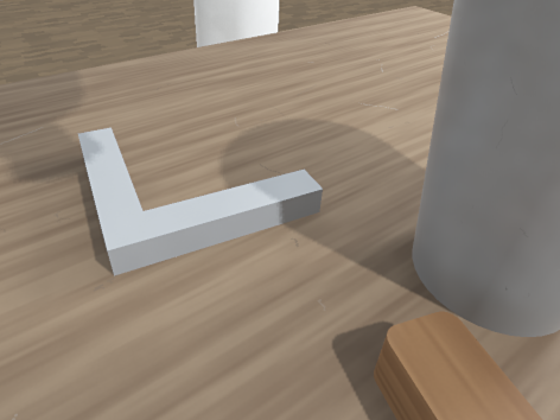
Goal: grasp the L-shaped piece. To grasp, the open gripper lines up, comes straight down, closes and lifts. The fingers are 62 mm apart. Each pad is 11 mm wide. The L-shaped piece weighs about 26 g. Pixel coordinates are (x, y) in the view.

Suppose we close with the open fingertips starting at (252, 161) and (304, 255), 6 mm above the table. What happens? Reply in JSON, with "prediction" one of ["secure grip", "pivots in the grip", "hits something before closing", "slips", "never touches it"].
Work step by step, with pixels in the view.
Way in: clear.
The fingers overlap it by 7 mm from their tips.
Width at the pads: 16 mm
Once gripped, the pads press on it head-on.
Weight: about 26 g
Center of mass: (167, 199), 44 mm horizontally from the middle of where it's gripped
The pads can hold that.
Answer: {"prediction": "secure grip"}
